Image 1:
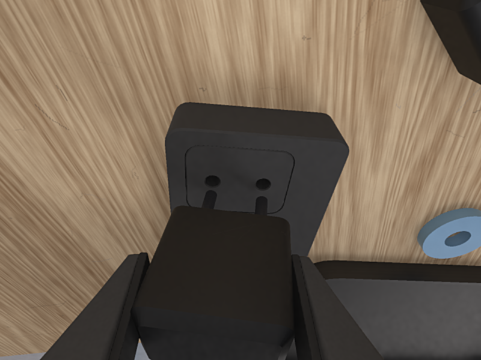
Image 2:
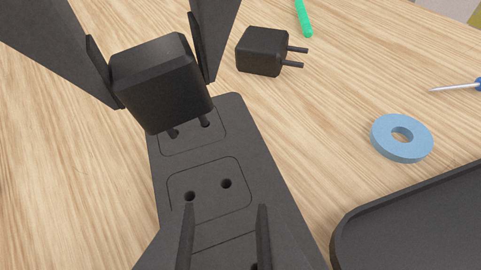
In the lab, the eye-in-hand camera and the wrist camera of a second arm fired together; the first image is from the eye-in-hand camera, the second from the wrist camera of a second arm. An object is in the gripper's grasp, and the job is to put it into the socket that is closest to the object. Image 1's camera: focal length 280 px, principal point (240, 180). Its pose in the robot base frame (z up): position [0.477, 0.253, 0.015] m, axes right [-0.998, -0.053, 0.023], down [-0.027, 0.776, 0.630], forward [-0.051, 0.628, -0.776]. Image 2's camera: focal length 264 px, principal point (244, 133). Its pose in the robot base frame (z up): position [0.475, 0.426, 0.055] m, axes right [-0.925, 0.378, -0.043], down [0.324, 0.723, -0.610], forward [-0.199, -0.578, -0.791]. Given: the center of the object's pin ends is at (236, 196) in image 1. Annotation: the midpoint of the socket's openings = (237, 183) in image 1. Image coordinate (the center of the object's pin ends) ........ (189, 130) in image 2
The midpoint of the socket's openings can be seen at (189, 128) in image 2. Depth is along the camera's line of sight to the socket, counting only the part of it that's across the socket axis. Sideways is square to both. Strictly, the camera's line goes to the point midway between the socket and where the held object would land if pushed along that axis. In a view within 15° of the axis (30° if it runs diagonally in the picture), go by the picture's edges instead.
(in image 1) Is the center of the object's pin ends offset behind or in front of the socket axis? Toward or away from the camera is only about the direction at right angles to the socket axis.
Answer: behind
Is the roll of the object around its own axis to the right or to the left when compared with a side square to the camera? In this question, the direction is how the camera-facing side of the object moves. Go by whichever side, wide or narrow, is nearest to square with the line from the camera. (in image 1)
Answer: left
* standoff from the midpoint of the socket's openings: 3.1 mm
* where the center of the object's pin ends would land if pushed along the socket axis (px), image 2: (190, 133)
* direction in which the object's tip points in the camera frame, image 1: [0.10, -0.61, 0.78]
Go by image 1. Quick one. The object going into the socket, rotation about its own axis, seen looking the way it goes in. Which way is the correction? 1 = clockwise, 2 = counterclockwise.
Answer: 1
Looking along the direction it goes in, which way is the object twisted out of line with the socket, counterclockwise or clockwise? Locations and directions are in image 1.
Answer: It's twisted 2° counterclockwise out of line.
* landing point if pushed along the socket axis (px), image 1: (236, 191)
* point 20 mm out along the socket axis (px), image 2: (181, 105)
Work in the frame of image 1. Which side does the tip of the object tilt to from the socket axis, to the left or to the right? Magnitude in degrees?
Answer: 7° right
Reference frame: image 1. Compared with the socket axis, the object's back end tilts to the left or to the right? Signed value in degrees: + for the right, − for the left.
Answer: -7
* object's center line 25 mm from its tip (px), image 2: (173, 101)
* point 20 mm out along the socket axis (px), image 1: (238, 223)
